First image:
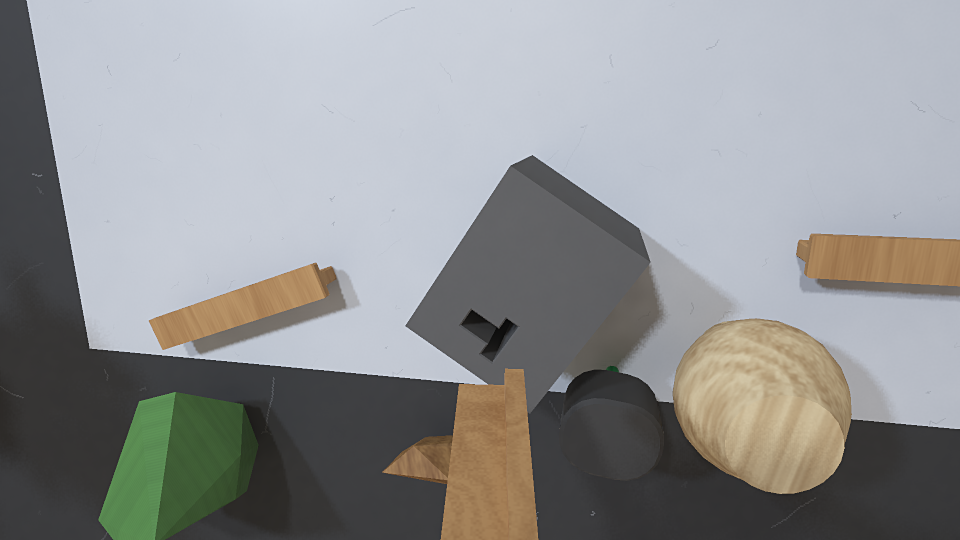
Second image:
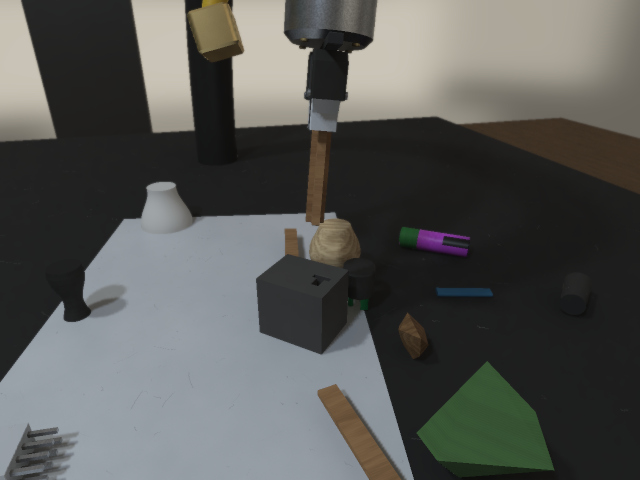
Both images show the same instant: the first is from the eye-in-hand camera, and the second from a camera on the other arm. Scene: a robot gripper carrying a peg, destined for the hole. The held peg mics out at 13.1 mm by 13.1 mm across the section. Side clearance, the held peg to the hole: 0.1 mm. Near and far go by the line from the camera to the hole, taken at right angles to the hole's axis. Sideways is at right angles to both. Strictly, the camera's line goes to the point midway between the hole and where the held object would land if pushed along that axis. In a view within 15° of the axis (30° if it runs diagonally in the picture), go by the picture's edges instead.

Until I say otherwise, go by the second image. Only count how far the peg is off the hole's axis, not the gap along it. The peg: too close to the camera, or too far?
Too far
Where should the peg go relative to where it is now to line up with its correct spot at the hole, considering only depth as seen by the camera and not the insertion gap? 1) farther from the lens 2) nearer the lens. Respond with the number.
2
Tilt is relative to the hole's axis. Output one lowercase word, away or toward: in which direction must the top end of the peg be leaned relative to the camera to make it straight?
toward
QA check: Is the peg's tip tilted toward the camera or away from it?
The tip is tilted 10° toward the camera.
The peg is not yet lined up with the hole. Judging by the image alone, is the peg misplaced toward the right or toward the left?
Toward the left
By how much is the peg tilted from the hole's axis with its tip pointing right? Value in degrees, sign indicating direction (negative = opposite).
-4
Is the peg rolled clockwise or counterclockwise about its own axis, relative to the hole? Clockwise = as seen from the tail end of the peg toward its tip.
counterclockwise
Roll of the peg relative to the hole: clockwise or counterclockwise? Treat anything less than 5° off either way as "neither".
counterclockwise
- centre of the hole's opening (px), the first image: (485,331)
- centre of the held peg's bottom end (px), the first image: (490,394)
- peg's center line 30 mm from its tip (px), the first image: (488,497)
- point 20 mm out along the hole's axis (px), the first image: (469,359)
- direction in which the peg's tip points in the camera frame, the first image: [0.03, -0.34, 0.94]
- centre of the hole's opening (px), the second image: (318,280)
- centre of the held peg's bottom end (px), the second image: (315,223)
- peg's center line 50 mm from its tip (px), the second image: (320,151)
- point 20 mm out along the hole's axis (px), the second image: (318,256)
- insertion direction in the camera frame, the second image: [0.00, 0.90, 0.44]
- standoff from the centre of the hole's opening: 0.0413 m
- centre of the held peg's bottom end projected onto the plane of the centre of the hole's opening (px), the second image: (315,274)
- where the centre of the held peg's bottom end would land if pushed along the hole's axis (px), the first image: (518,327)
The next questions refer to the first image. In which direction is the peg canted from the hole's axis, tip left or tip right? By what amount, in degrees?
left, 11°
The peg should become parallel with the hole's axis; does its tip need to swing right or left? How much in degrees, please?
right, 11°
